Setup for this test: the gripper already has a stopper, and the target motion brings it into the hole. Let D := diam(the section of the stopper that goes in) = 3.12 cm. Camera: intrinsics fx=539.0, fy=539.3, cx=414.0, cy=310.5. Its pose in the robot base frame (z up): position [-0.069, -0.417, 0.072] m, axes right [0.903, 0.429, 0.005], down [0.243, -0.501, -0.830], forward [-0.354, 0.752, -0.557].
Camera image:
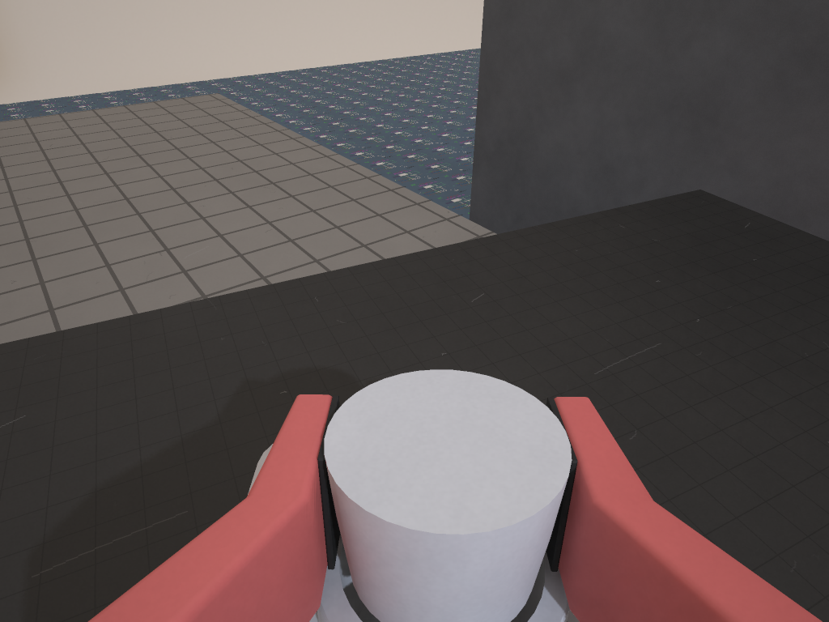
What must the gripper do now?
It's lined up and straight, so push it straight in.
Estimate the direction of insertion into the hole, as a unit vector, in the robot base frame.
[0.07, -0.13, -0.99]
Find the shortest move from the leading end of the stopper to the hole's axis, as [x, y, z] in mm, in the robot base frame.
[0.0, 0.0, 0.0]
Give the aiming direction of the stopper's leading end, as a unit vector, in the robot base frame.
[0.05, -0.12, -0.99]
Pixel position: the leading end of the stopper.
(441, 552)
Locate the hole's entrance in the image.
(441, 554)
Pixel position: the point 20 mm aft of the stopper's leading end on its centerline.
(445, 452)
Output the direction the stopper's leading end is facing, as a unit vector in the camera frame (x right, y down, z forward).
[-0.01, 0.90, 0.45]
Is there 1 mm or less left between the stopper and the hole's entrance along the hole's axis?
yes
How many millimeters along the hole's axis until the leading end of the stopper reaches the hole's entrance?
0.4 mm
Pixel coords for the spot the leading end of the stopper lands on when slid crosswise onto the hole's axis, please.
(441, 552)
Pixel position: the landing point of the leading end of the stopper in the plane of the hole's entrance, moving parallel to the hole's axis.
(441, 554)
